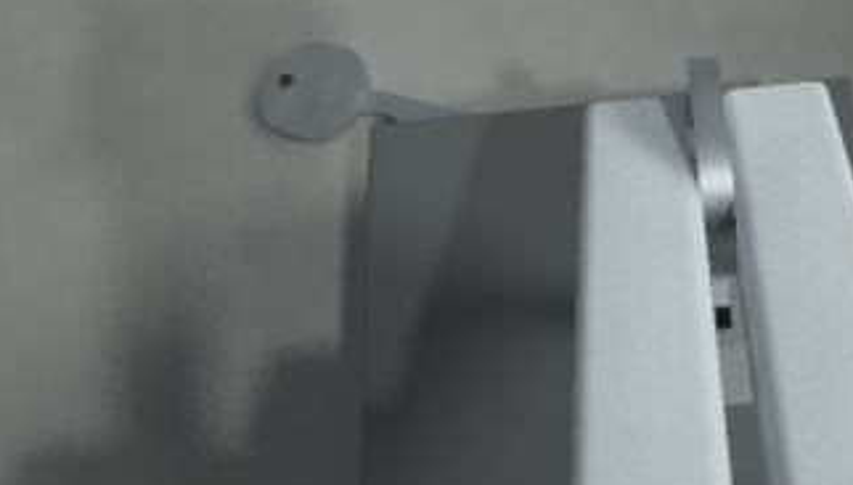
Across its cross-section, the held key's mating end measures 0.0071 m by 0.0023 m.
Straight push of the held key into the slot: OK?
Yes. It's lined up and straight, so guide it straight in.
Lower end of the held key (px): (719, 289)
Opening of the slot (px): (720, 305)
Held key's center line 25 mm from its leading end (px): (715, 221)
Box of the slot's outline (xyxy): [709, 280, 732, 330]
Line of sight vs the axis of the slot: 18 degrees
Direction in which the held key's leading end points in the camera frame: [0.07, 0.51, 0.86]
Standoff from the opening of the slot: 7.4 mm
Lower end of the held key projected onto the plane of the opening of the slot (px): (720, 305)
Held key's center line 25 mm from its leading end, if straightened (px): (714, 223)
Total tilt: 1 degree
